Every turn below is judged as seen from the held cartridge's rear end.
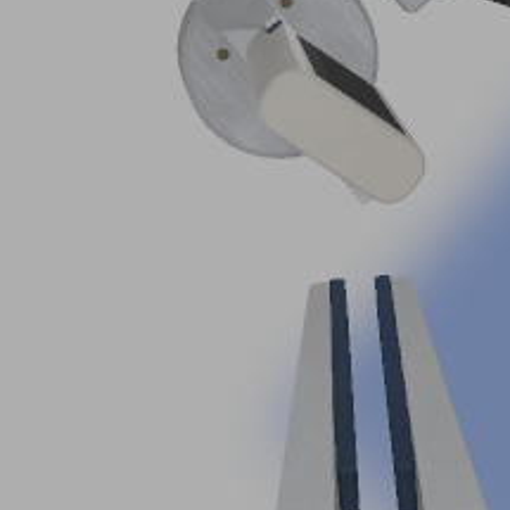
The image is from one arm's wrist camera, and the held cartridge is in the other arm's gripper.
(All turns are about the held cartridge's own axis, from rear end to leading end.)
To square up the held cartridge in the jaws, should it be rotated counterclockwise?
yes
